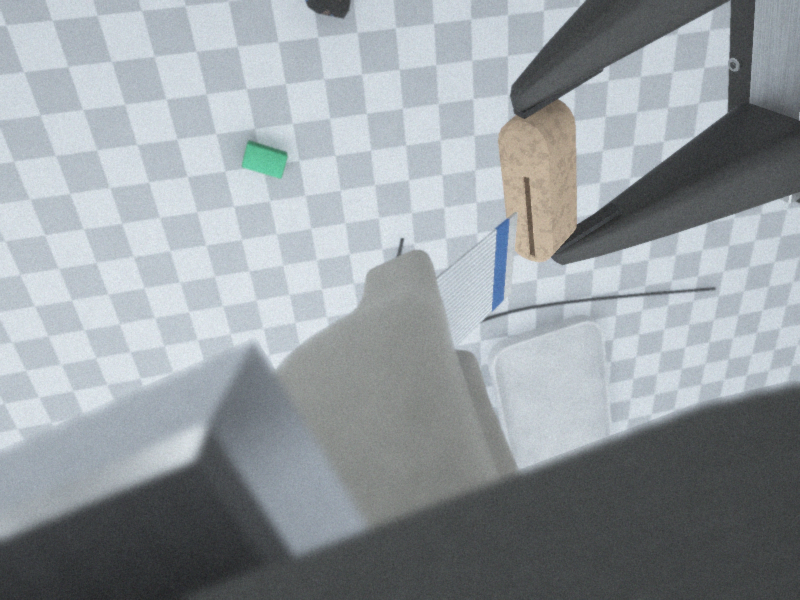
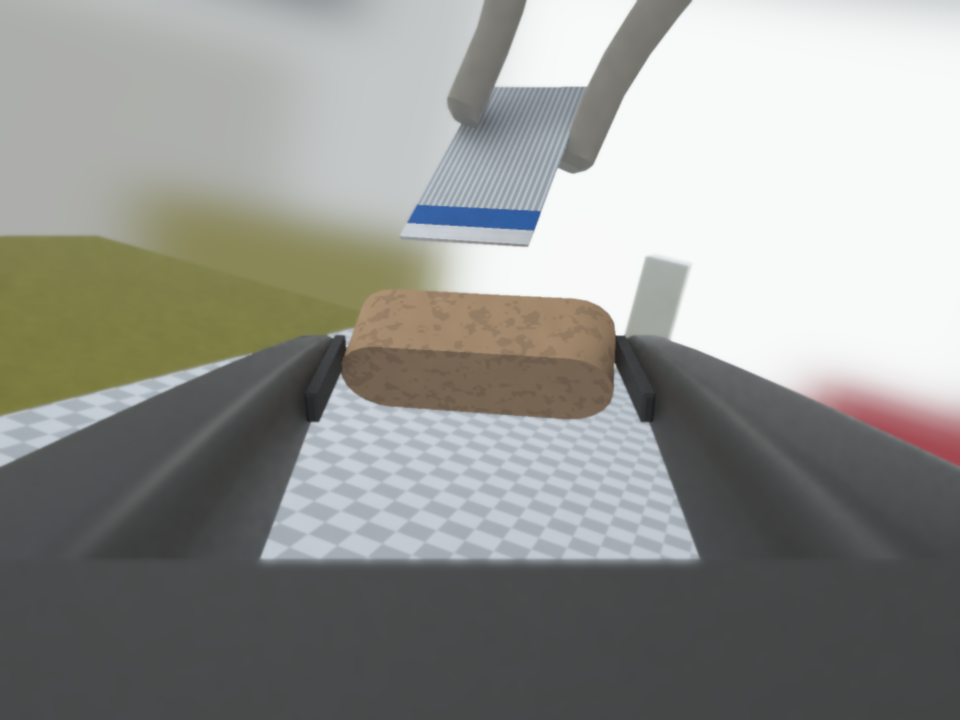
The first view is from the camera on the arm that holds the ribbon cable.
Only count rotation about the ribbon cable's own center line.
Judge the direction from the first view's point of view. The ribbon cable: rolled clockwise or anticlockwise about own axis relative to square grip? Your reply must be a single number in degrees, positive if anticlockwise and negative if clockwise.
-27.9
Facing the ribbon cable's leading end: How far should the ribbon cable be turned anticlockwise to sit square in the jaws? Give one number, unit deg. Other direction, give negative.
-27.9
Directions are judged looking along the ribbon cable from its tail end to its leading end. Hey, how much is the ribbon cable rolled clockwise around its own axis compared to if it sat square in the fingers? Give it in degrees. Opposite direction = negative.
+27.9
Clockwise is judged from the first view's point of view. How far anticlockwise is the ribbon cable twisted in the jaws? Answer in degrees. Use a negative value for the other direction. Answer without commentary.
-27.9
